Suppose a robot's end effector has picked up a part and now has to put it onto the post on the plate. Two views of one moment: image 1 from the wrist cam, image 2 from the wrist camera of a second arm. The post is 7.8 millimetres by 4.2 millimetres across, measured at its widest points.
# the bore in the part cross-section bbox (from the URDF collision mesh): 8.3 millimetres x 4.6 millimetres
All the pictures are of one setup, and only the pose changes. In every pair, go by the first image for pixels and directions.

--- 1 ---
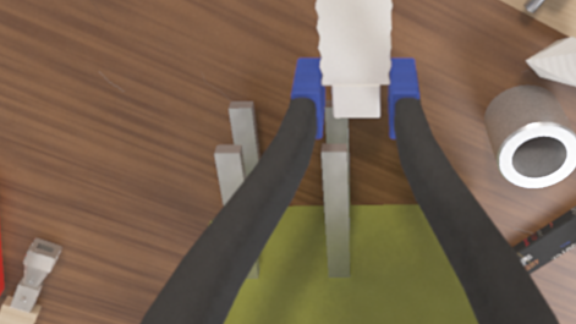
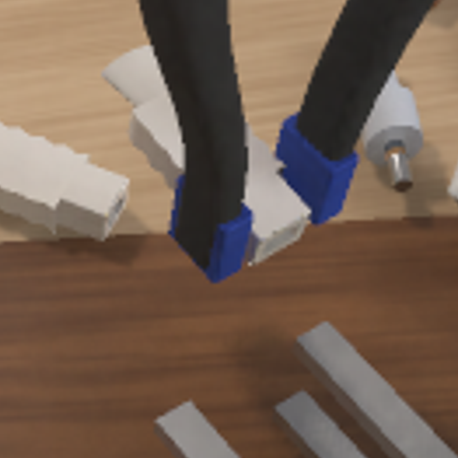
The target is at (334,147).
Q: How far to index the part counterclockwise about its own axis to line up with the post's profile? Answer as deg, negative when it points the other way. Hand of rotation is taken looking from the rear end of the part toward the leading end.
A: 1
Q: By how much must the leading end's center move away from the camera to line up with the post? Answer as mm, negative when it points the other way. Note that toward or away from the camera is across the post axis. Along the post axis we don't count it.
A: 5.1
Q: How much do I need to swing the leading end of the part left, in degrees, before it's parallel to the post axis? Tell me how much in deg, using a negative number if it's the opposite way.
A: 1
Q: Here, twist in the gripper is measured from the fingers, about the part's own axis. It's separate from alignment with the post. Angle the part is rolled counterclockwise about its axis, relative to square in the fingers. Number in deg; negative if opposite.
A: 0
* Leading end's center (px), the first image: (356,107)

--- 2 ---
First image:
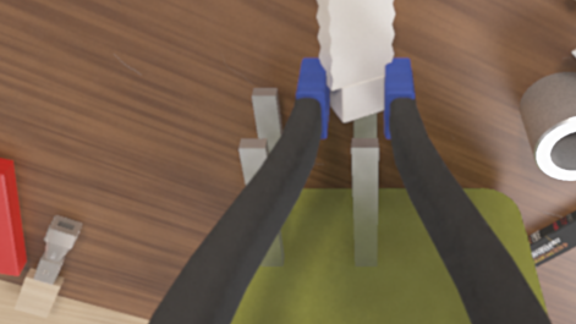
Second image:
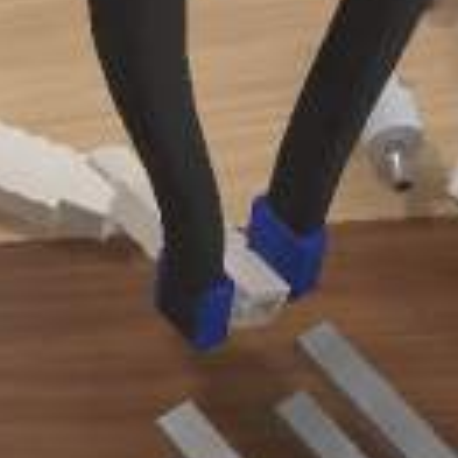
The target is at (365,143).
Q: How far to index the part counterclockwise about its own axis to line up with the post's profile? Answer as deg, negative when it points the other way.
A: -27
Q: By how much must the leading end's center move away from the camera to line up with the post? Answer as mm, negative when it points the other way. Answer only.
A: -2.7
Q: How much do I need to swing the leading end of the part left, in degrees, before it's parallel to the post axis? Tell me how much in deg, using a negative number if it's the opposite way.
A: 0
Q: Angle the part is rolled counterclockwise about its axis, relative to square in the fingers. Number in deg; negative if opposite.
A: 27
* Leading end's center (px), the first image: (357,107)
